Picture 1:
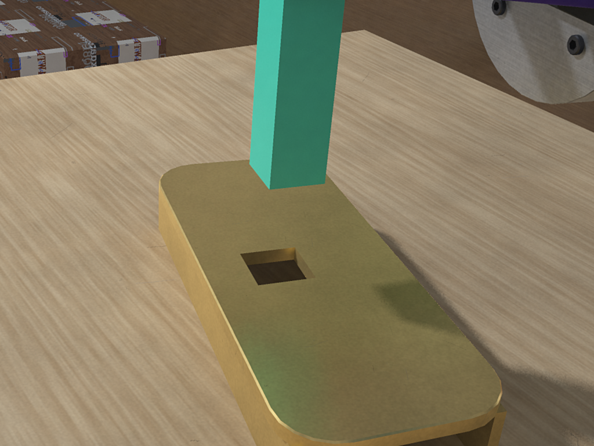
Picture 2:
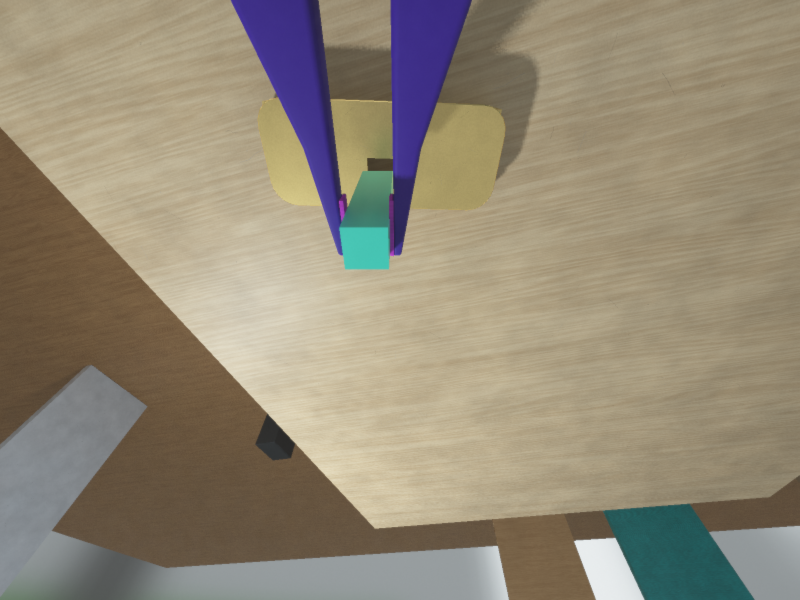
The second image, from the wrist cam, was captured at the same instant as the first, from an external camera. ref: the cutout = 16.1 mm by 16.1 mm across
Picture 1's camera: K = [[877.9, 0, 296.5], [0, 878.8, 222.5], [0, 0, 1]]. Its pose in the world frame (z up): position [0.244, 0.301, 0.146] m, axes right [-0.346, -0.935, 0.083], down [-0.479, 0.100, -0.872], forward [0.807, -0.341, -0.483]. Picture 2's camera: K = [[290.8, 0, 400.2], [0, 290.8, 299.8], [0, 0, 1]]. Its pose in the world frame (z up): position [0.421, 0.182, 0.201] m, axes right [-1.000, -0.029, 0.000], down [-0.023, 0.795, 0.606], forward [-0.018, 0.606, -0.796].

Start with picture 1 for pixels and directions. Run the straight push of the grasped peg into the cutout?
Yes. It's lined up and straight, so push it straight in.
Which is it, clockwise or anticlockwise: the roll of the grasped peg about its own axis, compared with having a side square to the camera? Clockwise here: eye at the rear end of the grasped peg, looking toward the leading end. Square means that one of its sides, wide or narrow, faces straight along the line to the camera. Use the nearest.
anticlockwise
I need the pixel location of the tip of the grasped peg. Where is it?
[286, 173]
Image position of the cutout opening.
[277, 265]
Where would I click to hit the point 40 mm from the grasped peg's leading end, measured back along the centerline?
[299, 18]
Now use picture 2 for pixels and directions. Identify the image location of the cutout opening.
[381, 173]
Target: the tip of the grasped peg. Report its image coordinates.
[378, 186]
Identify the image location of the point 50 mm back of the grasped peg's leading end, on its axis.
[370, 226]
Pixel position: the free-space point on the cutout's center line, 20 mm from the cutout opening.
[379, 183]
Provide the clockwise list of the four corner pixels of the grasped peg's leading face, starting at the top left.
[362, 170], [392, 170], [393, 201], [364, 201]
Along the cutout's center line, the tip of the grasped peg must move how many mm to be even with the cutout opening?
27 mm
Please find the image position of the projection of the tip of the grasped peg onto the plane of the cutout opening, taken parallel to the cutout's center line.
[381, 172]
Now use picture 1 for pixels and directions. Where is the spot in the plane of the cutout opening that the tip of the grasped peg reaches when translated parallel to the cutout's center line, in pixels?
[278, 265]
